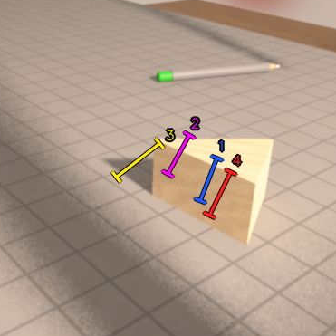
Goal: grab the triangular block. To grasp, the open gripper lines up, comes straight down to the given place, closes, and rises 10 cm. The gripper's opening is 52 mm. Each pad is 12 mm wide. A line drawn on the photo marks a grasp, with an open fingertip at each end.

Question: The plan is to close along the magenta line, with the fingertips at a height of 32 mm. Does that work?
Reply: Yes
